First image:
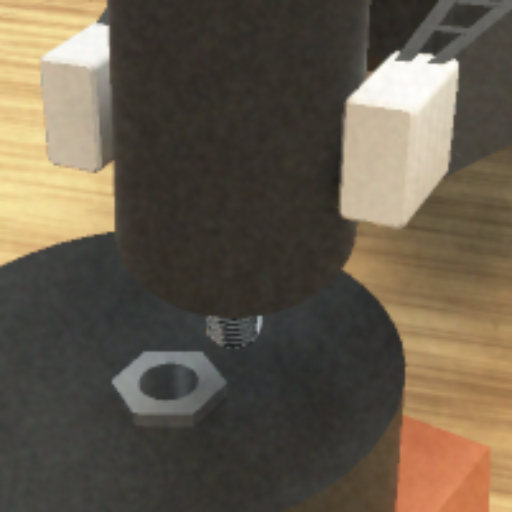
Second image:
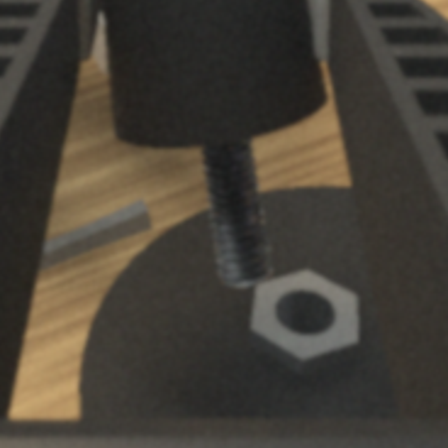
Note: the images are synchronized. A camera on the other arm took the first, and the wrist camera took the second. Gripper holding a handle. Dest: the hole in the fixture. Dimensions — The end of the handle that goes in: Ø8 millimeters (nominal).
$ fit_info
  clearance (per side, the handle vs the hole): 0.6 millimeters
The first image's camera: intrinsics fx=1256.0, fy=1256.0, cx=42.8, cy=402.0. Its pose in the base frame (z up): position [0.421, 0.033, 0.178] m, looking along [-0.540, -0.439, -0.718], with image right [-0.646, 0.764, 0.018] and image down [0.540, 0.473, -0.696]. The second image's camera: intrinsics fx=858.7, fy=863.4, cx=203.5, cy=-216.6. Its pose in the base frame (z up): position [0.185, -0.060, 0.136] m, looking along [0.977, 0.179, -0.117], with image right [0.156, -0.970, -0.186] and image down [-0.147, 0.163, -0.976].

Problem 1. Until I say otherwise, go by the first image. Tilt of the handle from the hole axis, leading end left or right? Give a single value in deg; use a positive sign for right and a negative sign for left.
-1
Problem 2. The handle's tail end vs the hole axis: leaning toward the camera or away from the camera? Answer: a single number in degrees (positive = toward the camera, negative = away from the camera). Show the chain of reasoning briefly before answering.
If it were straight, the handle would be seen about 54° from end-on
It's seen about 37° from end-on
Its tail end leans 54 - 37 = 17° toward the camera, so its leading end points away from the camera
Answer: +17
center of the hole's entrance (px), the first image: (168, 381)
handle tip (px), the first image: (233, 328)
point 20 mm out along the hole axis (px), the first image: (159, 273)
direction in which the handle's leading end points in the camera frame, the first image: [0.12, 0.56, 0.82]
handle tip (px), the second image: (246, 275)
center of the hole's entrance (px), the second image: (305, 311)
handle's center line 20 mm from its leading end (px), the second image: (224, 132)
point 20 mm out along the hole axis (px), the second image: (307, 188)
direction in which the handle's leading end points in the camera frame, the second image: [0.15, 0.98, -0.10]
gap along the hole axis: 9.5 mm
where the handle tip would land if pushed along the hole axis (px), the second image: (245, 335)
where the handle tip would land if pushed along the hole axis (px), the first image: (235, 379)
